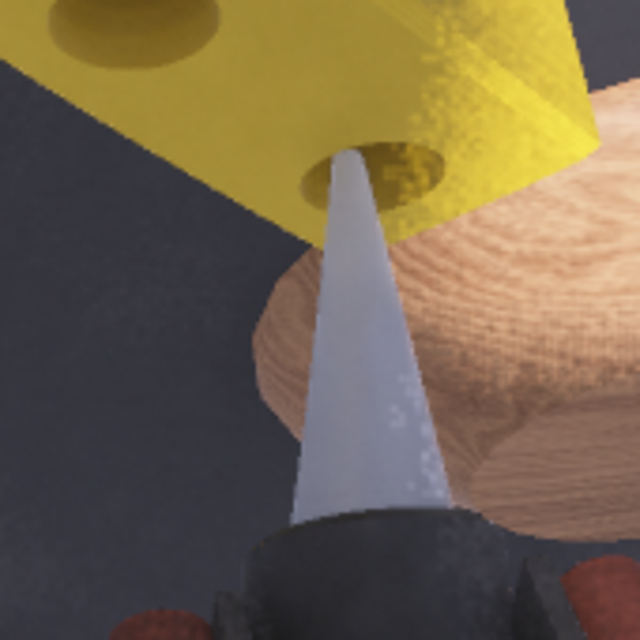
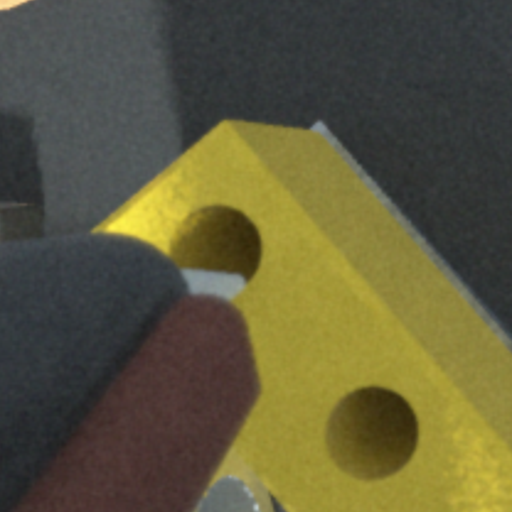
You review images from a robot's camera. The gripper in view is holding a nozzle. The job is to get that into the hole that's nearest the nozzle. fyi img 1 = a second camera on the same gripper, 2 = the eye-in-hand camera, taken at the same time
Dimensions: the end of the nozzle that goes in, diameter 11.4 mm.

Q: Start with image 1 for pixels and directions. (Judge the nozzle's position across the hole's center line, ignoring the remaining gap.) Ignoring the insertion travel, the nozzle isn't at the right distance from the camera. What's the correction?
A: Move it farther from the camera.
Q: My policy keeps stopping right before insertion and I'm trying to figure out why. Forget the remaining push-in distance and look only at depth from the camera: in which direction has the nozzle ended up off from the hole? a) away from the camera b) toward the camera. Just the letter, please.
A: b
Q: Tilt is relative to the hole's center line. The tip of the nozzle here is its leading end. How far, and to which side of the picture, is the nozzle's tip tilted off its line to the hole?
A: 2° to the right
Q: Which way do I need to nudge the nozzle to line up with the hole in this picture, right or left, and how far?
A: Right, 1.8 mm
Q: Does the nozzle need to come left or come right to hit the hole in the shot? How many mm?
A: Right, 1.8 mm
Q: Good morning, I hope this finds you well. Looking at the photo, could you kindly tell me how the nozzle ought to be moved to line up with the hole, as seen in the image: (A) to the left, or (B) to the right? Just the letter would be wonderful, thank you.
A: B
